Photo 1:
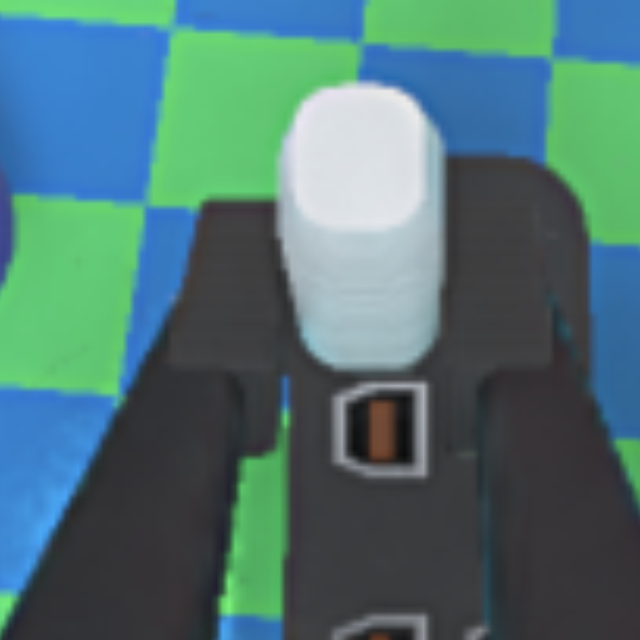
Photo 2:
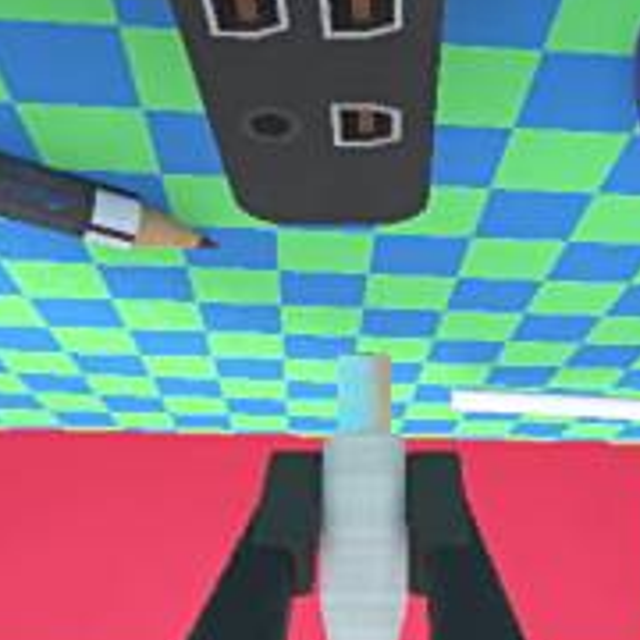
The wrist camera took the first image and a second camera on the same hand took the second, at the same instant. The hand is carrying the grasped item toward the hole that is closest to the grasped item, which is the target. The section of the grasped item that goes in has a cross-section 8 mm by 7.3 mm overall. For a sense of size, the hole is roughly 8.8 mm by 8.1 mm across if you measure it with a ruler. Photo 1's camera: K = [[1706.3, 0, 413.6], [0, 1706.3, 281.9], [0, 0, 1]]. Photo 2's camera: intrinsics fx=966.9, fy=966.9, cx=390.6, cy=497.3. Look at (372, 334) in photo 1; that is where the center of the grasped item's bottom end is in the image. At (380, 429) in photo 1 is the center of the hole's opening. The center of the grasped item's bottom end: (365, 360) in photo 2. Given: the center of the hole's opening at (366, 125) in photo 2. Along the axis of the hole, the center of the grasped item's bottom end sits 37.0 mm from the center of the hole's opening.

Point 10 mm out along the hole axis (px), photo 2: (366, 186)
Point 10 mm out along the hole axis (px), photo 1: (379, 406)
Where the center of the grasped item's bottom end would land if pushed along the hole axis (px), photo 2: (366, 124)
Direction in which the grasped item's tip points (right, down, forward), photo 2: [0.00, -0.98, 0.19]
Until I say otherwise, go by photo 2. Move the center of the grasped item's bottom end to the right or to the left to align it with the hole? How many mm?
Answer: 0 mm
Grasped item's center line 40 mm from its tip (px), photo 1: (359, 161)
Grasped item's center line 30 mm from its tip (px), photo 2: (364, 570)
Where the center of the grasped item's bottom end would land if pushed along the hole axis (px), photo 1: (380, 430)
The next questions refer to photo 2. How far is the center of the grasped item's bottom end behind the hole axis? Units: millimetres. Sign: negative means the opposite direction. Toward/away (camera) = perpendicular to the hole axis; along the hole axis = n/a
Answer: 0
